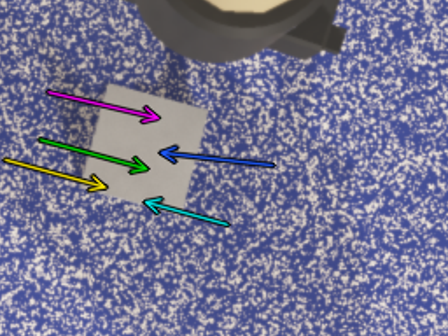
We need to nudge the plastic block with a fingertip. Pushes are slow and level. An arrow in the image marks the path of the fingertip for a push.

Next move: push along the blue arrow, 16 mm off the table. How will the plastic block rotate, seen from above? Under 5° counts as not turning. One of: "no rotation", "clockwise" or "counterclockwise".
no rotation
